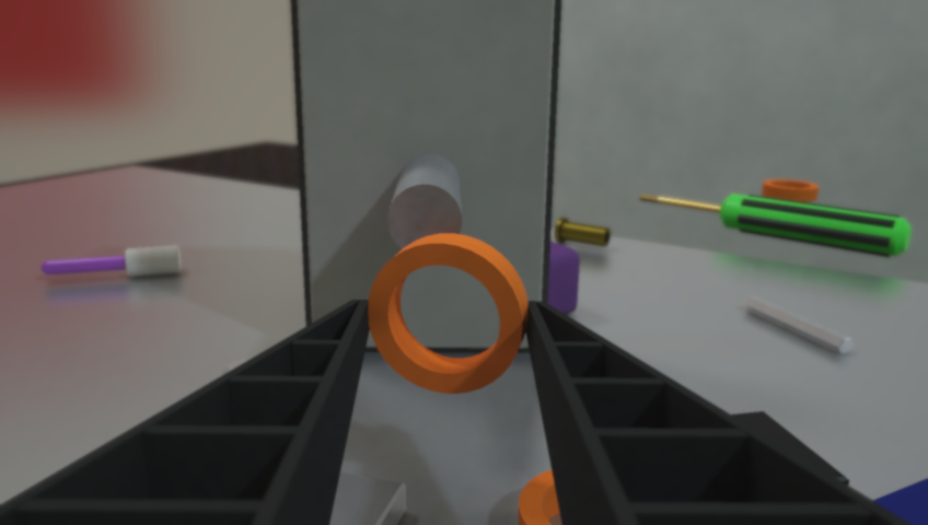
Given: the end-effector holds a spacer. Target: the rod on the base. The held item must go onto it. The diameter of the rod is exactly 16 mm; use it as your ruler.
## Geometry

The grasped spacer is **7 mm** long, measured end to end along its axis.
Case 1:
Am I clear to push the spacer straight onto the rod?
No. Swing the spacer's tail end 15 degrees right, pivoting on its leading end. Shift the spacer 6.6 mm left and 10.6 mm to the near side. Then push it straight on.
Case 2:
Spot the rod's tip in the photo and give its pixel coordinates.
(424, 220)
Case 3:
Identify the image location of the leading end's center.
(453, 307)
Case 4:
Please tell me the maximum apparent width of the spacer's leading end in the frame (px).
153 px
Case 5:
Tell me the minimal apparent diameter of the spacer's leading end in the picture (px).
138 px
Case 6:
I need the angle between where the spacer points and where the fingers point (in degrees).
15 degrees
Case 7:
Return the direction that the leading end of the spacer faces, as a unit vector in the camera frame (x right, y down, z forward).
[0.25, -0.29, 0.92]
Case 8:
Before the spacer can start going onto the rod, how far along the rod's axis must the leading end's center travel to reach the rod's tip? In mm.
Unclear from nearly end-on: about 14 to 32 mm. A look from the side would settle it.
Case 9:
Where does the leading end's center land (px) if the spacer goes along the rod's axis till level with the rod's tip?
(452, 269)
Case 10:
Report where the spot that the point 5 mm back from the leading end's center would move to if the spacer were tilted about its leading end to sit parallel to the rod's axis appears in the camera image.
(453, 316)
